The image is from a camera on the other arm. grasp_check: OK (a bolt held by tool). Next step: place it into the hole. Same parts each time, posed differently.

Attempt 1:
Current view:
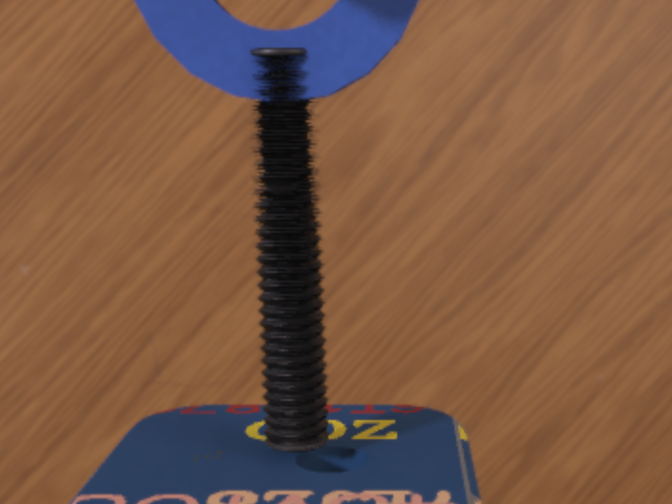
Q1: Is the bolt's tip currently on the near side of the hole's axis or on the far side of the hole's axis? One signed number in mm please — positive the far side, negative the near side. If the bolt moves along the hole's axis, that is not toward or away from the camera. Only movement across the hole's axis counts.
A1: 1
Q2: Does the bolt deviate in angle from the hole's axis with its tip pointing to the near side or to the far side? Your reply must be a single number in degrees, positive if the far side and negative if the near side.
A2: -1
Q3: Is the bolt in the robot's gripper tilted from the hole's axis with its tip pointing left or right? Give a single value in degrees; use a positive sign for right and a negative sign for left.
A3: 0
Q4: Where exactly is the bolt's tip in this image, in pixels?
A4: (297, 442)
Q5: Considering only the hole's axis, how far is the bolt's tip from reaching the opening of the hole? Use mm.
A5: 1 mm

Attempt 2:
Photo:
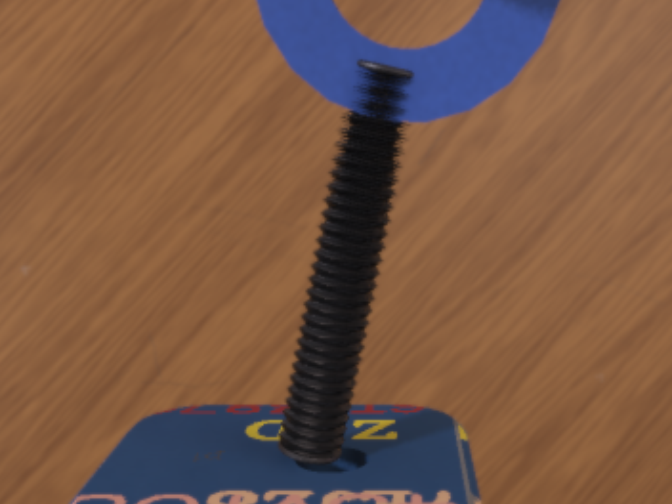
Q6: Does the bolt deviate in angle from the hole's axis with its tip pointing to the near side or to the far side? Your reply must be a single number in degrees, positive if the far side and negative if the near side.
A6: 2
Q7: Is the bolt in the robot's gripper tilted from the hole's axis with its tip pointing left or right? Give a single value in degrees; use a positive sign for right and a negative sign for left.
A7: -12
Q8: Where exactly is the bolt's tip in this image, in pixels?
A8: (308, 452)
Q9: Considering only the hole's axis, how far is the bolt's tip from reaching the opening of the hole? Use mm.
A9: 1 mm

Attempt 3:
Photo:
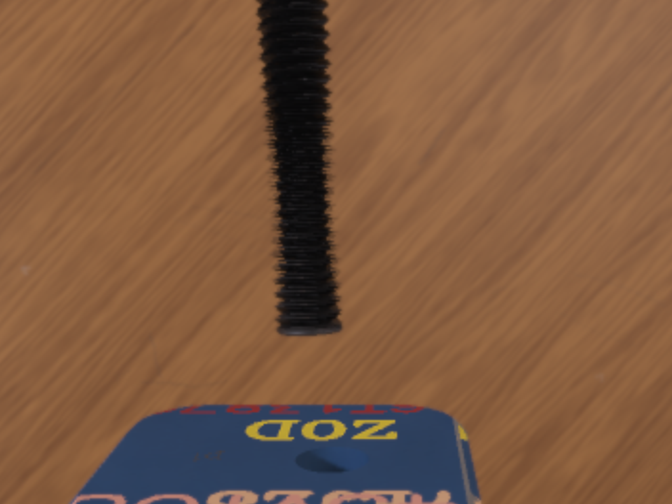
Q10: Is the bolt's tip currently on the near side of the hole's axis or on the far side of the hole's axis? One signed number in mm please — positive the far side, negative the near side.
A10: 0
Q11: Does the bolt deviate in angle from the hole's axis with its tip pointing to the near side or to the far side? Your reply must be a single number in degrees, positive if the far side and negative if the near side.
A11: -5
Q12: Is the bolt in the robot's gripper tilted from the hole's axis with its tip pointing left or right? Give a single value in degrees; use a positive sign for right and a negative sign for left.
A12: 1
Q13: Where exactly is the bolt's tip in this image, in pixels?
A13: (309, 331)
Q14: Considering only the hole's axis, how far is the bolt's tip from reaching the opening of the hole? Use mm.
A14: 12 mm

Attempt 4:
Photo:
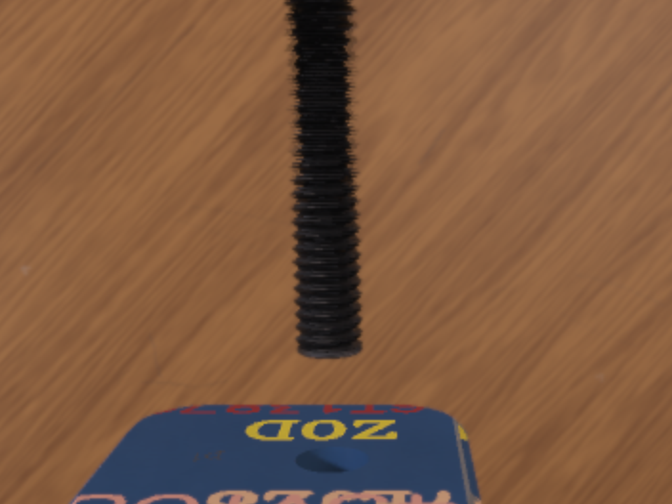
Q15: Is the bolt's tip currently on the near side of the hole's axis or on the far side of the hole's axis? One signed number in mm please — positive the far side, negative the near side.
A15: 0
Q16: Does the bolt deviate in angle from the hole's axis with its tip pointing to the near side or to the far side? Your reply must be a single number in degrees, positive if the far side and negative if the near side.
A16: 0
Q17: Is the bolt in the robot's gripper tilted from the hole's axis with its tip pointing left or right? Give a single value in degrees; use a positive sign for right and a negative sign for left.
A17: 0
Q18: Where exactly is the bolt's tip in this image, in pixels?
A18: (329, 351)
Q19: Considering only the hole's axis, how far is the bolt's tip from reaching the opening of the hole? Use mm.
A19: 10 mm

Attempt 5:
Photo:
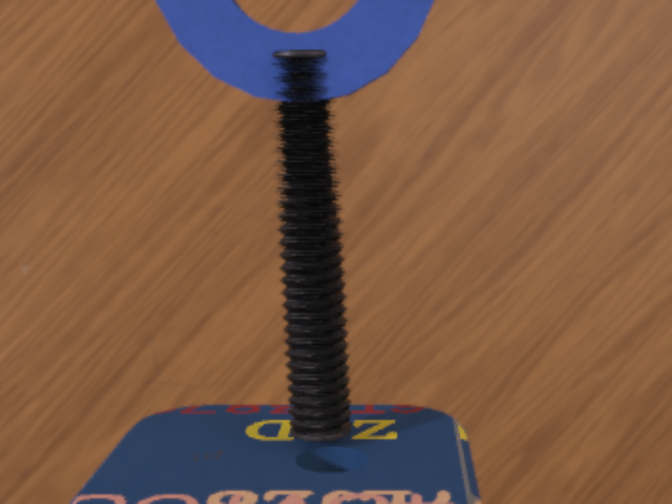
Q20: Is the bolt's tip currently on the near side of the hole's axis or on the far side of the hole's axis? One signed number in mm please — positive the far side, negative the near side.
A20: 4
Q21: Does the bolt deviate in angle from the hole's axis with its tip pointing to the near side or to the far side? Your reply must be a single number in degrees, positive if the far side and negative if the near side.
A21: -1
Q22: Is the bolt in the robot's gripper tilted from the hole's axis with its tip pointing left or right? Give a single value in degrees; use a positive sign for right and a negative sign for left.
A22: 1
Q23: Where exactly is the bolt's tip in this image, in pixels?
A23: (321, 432)
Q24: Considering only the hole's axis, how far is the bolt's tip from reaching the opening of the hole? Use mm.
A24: 1 mm

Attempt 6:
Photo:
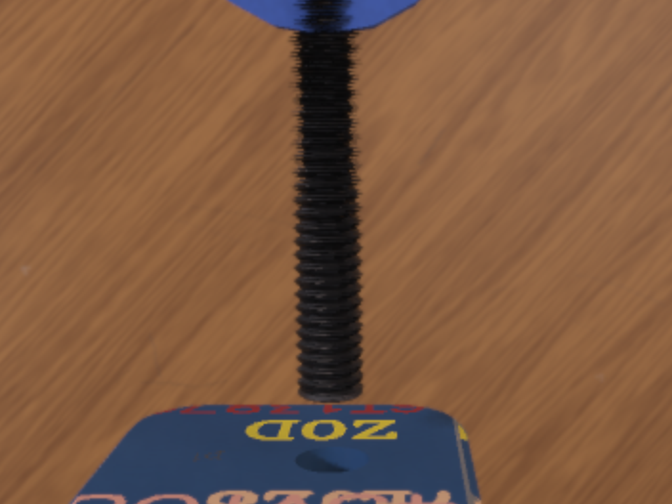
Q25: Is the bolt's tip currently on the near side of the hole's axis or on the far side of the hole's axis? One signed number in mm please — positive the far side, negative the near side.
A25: 0
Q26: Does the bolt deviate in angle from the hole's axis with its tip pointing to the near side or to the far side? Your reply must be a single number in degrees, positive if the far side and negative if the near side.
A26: 0
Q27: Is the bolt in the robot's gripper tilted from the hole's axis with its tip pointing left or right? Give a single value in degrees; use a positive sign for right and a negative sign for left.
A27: -1
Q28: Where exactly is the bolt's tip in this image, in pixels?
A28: (330, 393)
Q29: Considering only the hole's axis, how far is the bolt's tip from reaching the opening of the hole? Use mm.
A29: 6 mm

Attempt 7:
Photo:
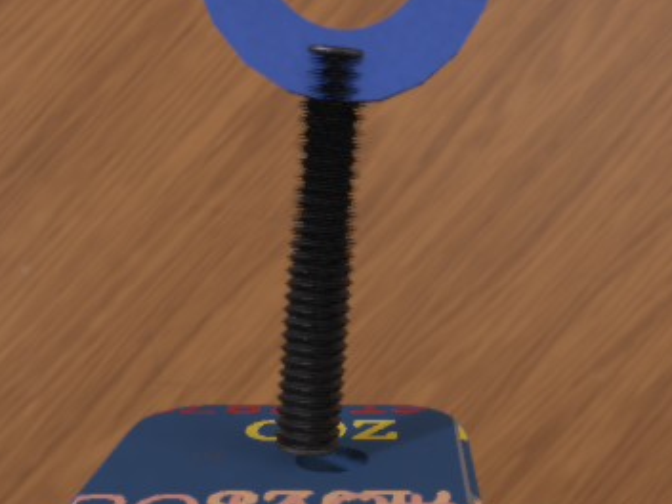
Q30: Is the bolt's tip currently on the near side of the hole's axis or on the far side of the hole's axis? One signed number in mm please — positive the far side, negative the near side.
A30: -1
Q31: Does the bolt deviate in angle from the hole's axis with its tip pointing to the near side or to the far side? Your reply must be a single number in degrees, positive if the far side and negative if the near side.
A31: -3
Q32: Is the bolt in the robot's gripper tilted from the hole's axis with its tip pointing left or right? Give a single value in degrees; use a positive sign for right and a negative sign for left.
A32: -6
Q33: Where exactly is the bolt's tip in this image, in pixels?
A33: (306, 447)
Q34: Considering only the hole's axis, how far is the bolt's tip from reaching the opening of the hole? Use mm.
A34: 1 mm

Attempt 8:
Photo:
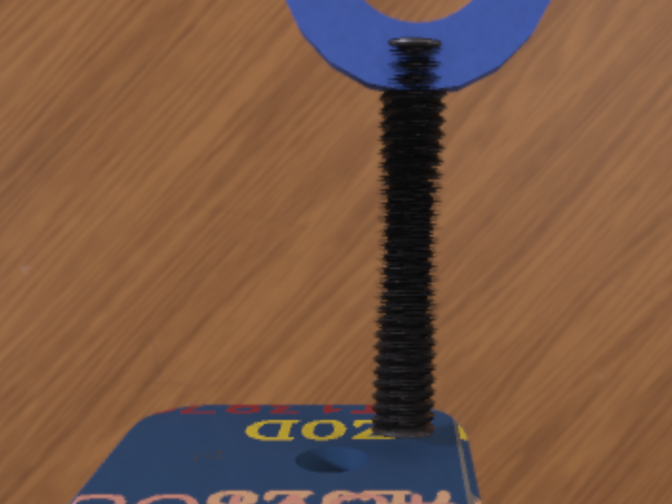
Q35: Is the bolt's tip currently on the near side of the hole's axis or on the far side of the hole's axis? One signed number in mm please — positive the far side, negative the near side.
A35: 1
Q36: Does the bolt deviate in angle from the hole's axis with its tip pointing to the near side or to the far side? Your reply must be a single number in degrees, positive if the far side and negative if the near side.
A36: -8
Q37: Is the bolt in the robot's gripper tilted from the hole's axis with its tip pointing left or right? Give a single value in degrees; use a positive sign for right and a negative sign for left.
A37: -2
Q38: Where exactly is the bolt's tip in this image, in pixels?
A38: (402, 432)
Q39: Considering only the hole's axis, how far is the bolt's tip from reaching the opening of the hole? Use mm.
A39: 2 mm
